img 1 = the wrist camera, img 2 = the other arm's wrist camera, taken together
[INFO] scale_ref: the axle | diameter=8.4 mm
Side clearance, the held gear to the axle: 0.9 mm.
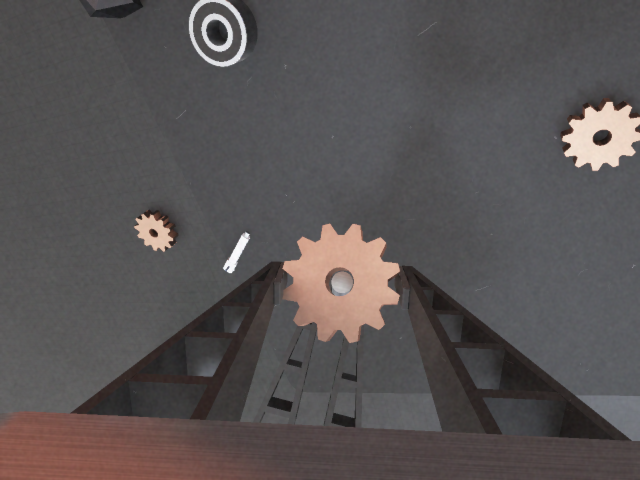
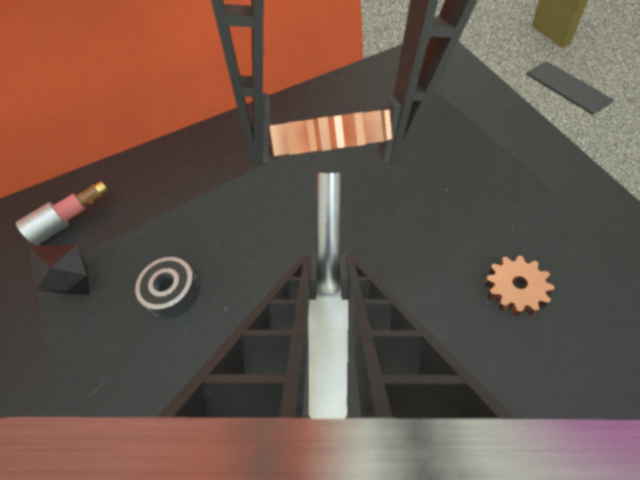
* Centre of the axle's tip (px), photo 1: (342, 282)
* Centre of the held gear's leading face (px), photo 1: (342, 283)
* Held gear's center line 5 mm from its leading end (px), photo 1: (340, 282)
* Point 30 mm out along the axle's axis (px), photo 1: (344, 273)
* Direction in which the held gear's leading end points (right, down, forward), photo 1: [0.17, 0.18, 0.97]
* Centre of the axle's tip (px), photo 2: (328, 172)
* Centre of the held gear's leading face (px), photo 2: (329, 146)
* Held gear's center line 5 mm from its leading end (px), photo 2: (328, 132)
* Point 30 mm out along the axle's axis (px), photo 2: (329, 82)
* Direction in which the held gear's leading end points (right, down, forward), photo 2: [0.13, 0.96, 0.24]
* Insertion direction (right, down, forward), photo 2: [0.00, 0.98, 0.21]
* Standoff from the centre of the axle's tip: 8.8 mm
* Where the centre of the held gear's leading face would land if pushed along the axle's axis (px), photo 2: (329, 172)
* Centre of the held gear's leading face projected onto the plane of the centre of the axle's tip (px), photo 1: (342, 285)
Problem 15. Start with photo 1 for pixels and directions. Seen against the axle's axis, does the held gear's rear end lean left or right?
Left
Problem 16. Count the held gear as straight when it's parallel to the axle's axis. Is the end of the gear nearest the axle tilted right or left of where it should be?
right
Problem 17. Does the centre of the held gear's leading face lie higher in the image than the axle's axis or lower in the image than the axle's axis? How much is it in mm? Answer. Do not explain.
Lower, 1.4 mm
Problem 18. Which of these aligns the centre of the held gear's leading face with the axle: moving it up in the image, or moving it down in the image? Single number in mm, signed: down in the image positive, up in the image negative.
-1.4
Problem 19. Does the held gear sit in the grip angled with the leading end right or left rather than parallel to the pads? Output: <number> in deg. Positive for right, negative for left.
+8
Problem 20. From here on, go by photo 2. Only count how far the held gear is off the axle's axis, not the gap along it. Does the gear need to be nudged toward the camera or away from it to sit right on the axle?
Away from it
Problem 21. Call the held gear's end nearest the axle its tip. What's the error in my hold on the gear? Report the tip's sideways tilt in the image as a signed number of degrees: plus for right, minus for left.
8°
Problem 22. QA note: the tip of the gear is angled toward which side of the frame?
Right
